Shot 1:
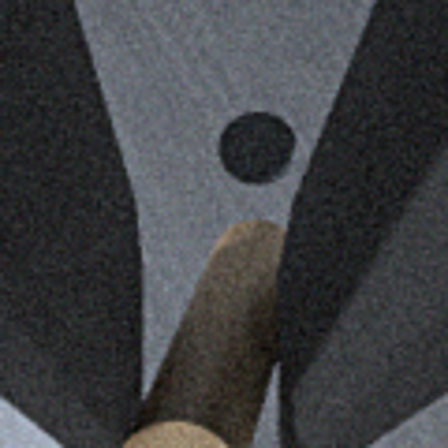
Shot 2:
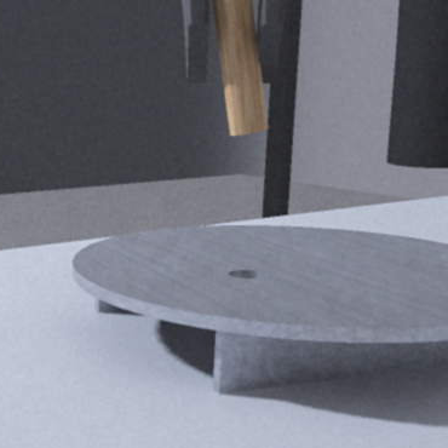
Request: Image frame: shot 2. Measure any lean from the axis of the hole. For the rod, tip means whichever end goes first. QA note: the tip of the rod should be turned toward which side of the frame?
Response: Left
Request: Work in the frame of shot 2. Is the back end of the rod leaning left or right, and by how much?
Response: Left, 10.5°
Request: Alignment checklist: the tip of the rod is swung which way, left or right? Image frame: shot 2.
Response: right
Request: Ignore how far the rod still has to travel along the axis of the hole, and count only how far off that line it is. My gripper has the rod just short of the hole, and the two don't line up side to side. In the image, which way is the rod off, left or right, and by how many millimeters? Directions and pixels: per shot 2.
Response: Left, 1.7 mm
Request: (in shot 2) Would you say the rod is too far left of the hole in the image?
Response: Yes
